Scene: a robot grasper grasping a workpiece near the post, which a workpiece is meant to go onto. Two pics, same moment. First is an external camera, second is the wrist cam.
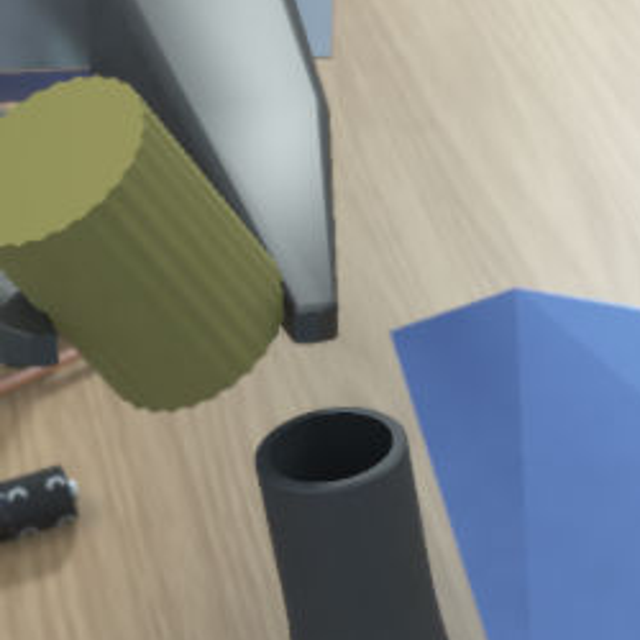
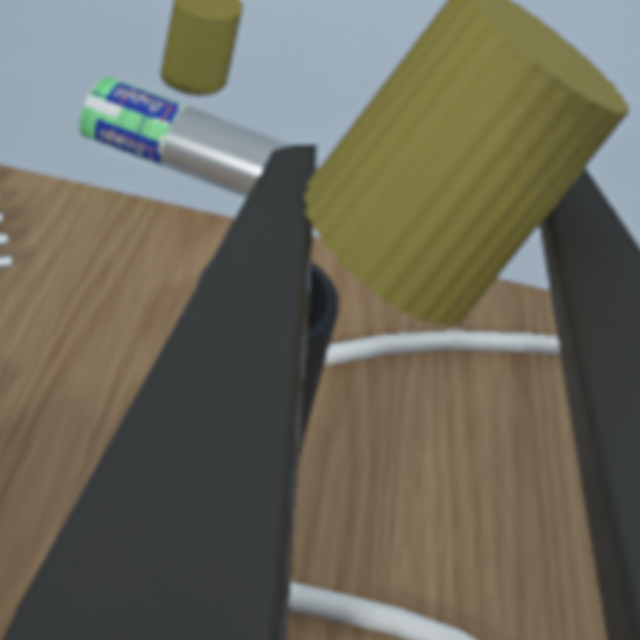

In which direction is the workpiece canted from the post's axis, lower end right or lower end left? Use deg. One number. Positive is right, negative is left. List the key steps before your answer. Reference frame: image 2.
Lower end at x=386, y=247
20 mm back along its center line: x=496, y=106
If it were straight, that would be at x=430, y=93
The difference has a component of 70.7 px right
At about 9.51 px/mm, that's 70.7 / 9.51 = 7.4 mm
Its back end leans asin(7.4 / 20) = 22° that way, so its lower end points left
=> -22
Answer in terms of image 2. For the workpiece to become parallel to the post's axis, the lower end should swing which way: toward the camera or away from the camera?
away
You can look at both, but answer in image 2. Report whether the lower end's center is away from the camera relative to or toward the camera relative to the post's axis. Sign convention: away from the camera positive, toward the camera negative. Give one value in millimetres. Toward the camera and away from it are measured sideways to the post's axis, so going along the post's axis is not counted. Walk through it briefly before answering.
Image 2: lower end at x=386, y=247, post at x=269, y=292
Image 1: lower end at x=197, y=329, post at x=330, y=446
Let g be the gap along the axis, d the offset away from image 2's camera, and s the offset to the right in image 2
s ≈ 11.5 mm
In image 2 it looks 7.1 mm out along the axis: 0.75 g + 0.66 d - 0.03 s = 7.1
In image 1 it looks 15.2 mm out along the axis: 0.84 g - 0.54 d - 0.02 s = 15.2
Solving: g = 14.8 mm, d = -5.5 mm
=> -5.5
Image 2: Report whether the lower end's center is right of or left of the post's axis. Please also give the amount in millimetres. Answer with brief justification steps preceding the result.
Lower end at x=386, y=247, post at x=269, y=292
Gap along the axis ≈ 14.7 mm
Pushed straight on, it lands at x=356, y=351
Its miss has a component of 99.3 px right
Scale that way ≈ 8.63 px/mm
Offset = 99.3 / 8.63 = 11.5 mm
=> right, 11.5 mm
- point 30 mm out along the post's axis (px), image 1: x=284, y=210
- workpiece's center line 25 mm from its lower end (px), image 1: x=69, y=182
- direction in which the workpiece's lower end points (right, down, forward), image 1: [0.35, 0.53, 0.77]
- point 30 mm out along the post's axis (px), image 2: x=322, y=77
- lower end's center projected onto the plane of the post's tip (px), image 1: x=222, y=441
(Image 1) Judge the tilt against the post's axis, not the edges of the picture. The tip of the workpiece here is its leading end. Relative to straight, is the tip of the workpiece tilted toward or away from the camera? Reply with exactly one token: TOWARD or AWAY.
AWAY
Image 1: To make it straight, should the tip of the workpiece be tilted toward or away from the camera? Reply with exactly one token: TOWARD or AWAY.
TOWARD
